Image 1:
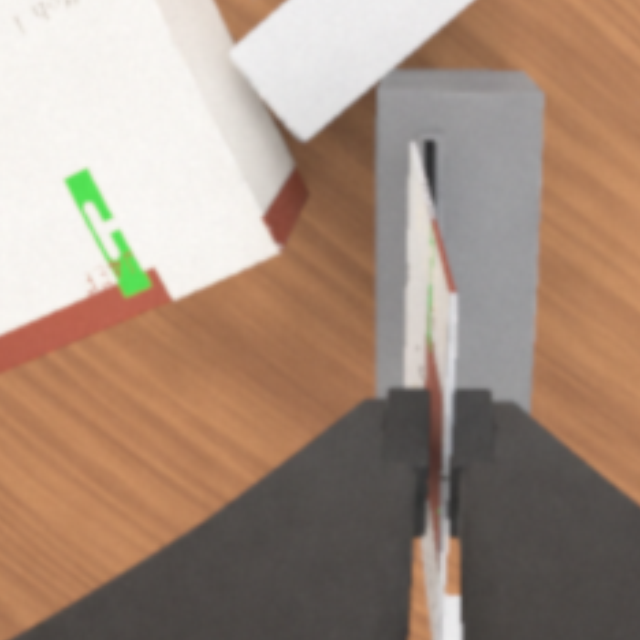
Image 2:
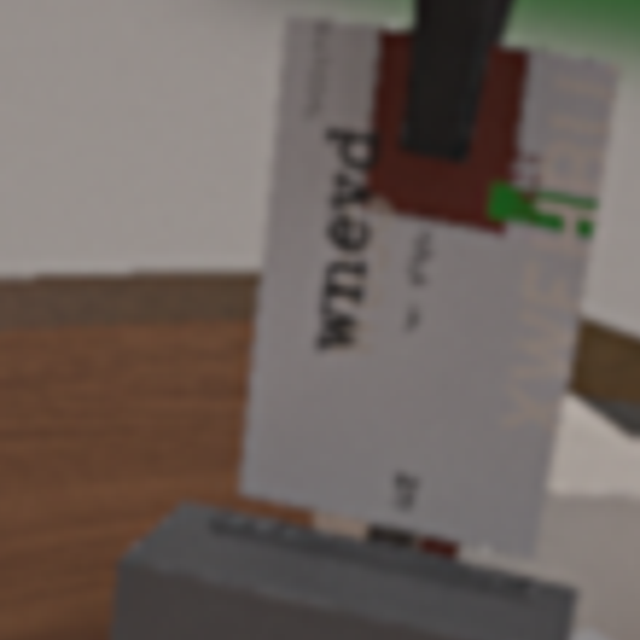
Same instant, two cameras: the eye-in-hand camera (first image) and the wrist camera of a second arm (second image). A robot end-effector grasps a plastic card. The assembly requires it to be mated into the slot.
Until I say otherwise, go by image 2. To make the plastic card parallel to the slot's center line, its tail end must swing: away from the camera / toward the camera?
Away
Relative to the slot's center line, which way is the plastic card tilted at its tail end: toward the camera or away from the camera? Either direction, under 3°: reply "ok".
Toward
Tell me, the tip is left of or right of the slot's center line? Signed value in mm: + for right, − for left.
1
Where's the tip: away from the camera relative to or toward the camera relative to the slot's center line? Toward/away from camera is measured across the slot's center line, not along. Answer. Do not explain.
Away
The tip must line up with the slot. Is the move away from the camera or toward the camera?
Toward
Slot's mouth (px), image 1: (428, 270)
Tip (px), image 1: (409, 270)
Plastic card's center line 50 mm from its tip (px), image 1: (425, 374)
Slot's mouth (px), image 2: (373, 545)
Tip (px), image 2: (384, 525)
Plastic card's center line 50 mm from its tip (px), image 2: (423, 250)
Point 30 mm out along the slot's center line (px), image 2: (398, 380)
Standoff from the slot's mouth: 3 mm
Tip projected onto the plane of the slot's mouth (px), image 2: (382, 539)
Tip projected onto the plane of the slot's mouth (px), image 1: (409, 266)
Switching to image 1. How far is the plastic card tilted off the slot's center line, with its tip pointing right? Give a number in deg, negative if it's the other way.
-4
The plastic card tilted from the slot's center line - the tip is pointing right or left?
Left
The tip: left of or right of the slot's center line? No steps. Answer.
Left
